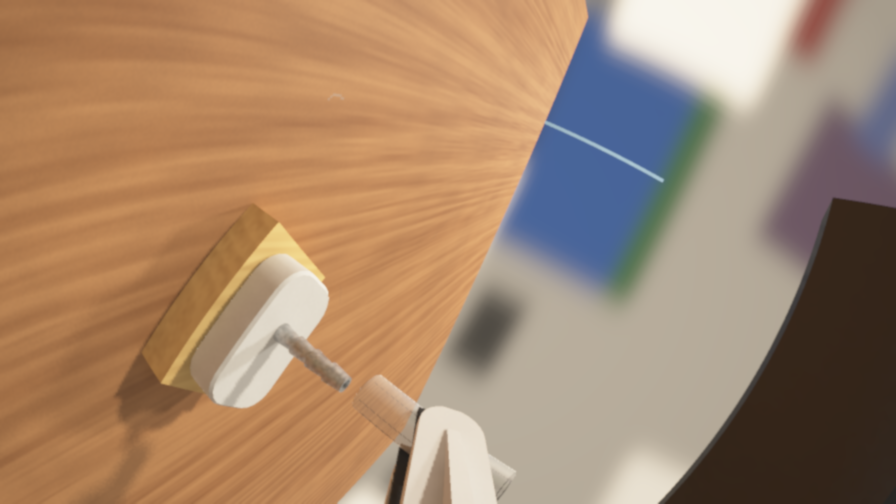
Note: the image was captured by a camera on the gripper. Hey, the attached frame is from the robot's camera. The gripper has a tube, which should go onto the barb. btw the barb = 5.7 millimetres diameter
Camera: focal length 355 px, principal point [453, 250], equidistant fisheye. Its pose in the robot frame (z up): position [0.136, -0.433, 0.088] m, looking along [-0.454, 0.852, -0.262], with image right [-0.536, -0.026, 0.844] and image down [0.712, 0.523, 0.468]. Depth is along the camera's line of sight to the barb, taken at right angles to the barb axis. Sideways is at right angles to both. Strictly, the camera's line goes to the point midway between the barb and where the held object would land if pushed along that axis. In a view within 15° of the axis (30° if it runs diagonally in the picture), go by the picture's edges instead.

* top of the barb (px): [345, 385]
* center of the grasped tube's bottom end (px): [367, 391]
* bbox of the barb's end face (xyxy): [339, 377, 351, 392]
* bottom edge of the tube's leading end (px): [353, 407]
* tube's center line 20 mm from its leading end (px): [429, 440]
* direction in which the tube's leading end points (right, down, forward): [-0.80, -0.48, 0.36]
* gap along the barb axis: 3.3 mm
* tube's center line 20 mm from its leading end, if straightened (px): [433, 436]
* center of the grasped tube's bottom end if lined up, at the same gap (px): [356, 393]
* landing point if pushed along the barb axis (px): [357, 383]

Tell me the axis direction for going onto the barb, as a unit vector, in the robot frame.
[0.00, 0.00, -1.00]

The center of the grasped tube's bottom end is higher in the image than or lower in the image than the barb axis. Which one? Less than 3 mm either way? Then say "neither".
neither

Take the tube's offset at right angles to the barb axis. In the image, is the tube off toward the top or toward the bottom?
Top

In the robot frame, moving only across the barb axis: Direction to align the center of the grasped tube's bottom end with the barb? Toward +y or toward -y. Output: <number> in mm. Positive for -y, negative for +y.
6.9

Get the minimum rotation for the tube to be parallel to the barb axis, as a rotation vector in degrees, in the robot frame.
[-5, -4, 0]

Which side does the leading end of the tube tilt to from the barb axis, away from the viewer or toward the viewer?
away

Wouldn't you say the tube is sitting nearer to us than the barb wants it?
No

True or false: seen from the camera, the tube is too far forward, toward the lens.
False

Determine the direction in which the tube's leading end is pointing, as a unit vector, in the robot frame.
[-0.07, 0.08, -0.99]
